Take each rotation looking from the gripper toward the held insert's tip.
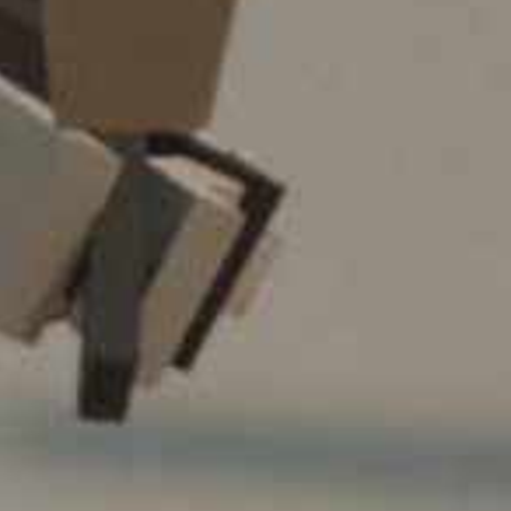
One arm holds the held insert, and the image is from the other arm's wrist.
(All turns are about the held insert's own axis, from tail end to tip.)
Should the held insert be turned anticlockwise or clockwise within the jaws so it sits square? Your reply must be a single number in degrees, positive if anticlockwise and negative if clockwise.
27
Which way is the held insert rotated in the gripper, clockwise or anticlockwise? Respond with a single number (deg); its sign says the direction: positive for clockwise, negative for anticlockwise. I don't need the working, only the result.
27
